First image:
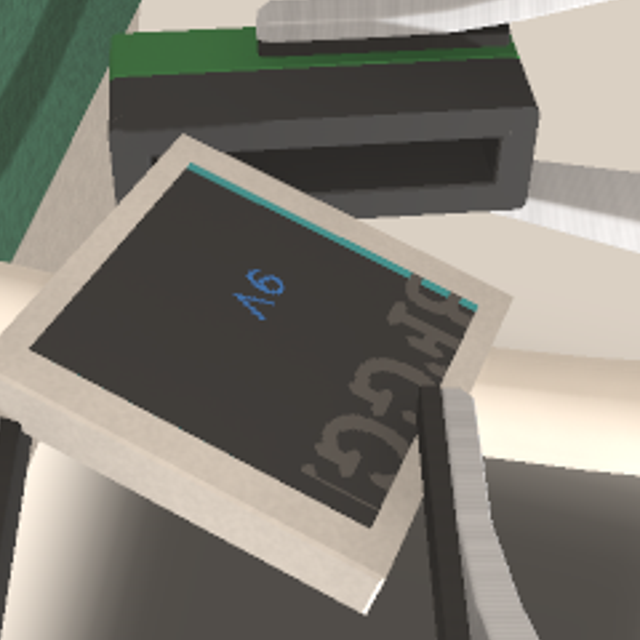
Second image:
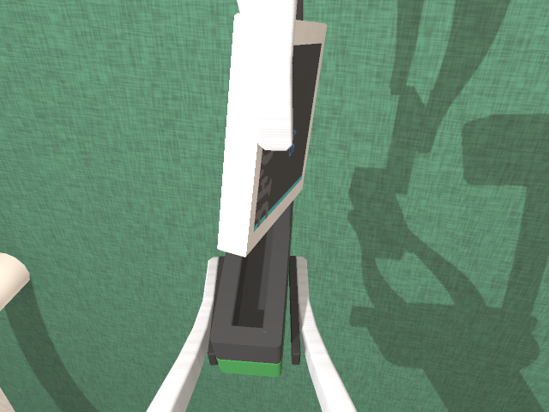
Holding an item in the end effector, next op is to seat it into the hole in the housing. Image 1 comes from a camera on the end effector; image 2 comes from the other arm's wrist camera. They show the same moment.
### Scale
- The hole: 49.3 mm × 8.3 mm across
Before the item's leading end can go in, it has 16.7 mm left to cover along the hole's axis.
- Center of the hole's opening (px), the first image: [325, 171]
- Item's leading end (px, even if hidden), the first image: [339, 231]
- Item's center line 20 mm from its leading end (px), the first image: [279, 321]
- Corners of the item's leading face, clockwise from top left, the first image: [186, 135], [510, 295], [493, 327], [177, 170]
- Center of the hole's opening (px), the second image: [257, 248]
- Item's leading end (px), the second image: [266, 215]
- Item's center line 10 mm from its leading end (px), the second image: [271, 181]
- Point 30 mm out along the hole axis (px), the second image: [251, 182]
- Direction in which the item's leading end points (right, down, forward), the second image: [-0.12, 0.91, 0.40]
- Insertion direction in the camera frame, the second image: [0.02, 0.63, 0.78]
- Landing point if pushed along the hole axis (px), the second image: [268, 249]
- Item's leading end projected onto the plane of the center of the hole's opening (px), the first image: [325, 152]
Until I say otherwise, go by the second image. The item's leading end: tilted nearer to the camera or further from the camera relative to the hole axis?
Nearer
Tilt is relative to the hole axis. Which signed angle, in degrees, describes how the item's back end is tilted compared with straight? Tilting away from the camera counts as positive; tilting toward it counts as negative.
+27°
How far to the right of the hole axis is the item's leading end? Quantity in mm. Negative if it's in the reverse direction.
3.4
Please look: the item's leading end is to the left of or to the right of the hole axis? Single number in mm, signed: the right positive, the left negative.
3.4
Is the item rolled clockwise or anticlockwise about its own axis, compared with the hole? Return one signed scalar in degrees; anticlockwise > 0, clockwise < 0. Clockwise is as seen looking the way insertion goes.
-15
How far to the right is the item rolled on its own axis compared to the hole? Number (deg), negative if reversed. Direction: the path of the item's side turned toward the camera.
-15
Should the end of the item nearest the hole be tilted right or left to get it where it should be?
right
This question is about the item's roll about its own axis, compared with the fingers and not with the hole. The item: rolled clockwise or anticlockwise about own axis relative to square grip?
Clockwise
